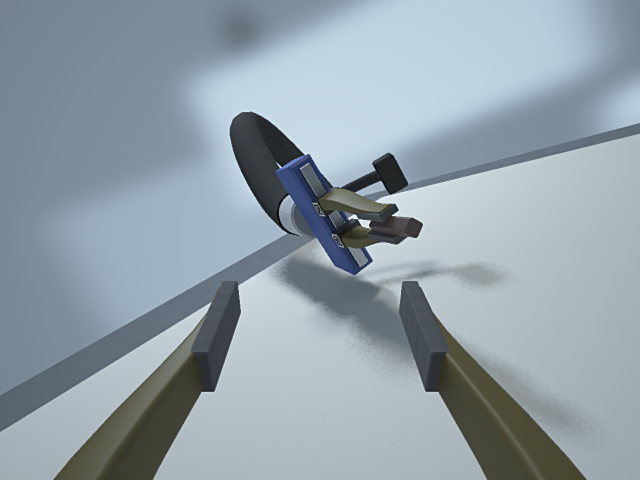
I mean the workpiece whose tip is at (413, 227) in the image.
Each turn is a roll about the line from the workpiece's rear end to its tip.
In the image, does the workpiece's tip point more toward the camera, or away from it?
toward
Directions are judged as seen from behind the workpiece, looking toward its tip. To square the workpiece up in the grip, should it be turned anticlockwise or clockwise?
anticlockwise
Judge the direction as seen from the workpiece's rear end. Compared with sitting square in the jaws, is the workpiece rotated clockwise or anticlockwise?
clockwise
